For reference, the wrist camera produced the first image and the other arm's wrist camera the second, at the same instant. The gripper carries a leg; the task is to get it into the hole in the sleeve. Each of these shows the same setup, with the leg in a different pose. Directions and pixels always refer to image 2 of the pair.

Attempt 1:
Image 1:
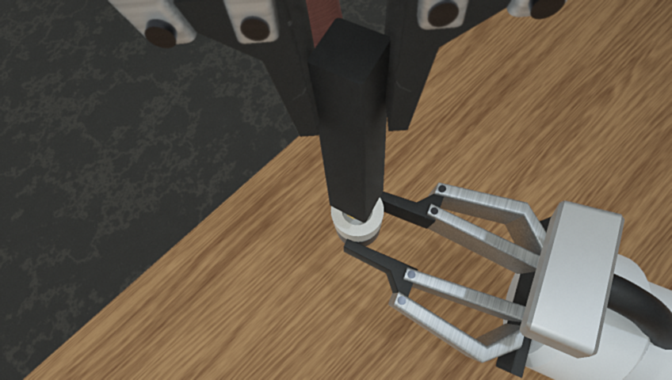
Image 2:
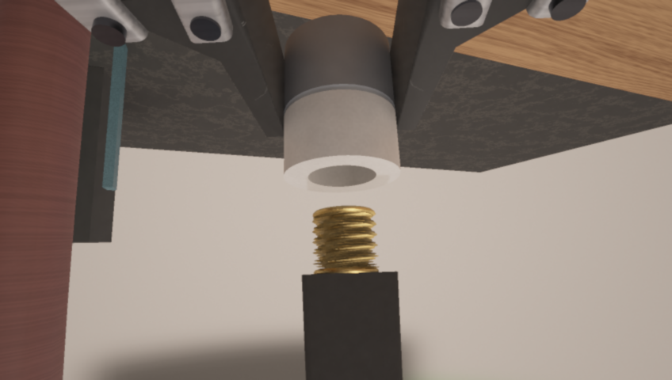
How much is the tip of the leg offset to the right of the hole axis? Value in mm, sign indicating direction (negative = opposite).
0.0

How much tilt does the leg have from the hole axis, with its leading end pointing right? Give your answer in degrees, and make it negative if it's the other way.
0

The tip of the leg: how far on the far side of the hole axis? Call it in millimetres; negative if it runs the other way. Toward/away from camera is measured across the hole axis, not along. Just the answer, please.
0.0
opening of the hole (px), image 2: (342, 177)

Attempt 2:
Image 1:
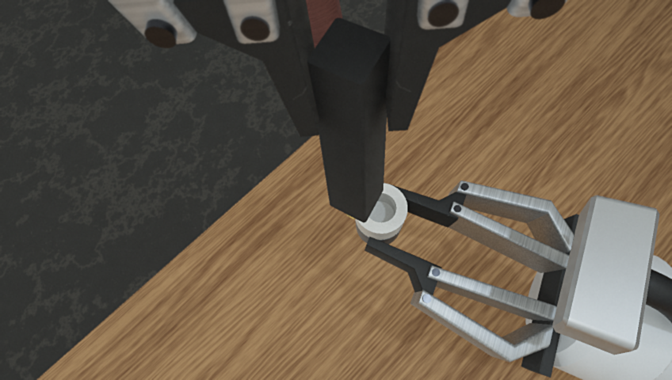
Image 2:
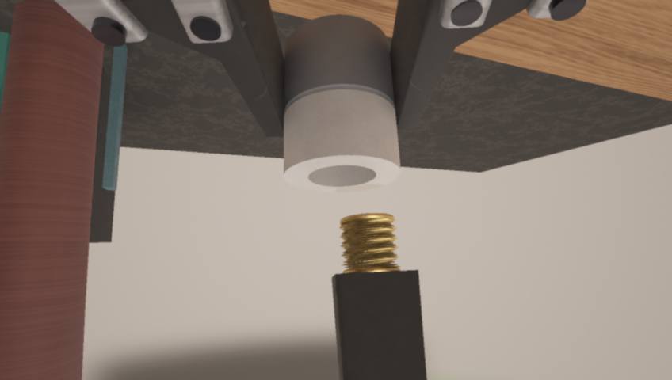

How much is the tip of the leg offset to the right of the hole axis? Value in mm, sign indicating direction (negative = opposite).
6.0

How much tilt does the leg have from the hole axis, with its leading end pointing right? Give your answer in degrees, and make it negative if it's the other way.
-1

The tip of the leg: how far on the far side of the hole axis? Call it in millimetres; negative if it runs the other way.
11.7
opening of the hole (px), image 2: (342, 177)
